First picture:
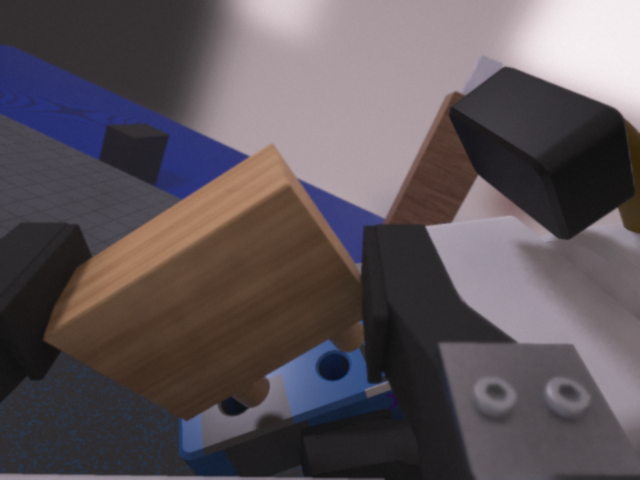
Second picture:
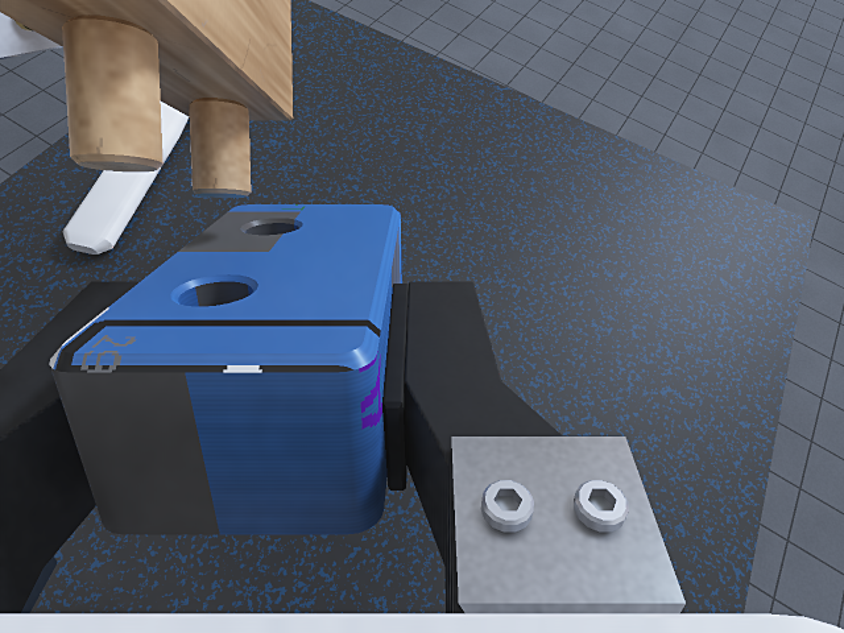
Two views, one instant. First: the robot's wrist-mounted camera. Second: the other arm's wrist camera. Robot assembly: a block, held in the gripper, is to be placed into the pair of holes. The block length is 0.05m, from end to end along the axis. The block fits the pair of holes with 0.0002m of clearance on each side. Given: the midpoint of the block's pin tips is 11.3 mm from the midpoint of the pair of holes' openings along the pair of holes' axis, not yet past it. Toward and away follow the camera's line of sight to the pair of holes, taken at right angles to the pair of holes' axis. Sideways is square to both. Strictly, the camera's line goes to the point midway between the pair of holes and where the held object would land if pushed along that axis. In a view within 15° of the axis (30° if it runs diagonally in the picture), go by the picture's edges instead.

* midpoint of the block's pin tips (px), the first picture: [303, 365]
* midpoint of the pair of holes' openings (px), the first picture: [285, 381]
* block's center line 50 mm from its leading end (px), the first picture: [164, 235]
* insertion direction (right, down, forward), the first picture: [0.15, 0.78, 0.61]
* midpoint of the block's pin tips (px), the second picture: [180, 184]
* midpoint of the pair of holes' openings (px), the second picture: [248, 253]
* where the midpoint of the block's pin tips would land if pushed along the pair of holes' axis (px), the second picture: [196, 267]
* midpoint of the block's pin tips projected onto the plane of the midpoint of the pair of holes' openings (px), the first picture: [311, 390]
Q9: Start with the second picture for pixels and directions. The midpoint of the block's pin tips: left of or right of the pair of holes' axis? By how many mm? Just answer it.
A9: left, 7.1 mm
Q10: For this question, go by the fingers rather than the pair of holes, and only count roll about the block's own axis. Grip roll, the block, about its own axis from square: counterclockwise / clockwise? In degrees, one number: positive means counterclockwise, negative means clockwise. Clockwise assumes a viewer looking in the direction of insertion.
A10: 17.7
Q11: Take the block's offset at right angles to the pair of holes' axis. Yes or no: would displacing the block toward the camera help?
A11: No
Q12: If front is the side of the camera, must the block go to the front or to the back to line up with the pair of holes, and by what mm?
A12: To the back, 3.7 mm.
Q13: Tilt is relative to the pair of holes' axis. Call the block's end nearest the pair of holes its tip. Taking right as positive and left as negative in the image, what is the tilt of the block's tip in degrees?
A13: -7.0°
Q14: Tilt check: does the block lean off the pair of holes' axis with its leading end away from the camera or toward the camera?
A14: toward
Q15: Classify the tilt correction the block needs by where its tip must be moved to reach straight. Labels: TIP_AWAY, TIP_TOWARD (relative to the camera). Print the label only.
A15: TIP_AWAY
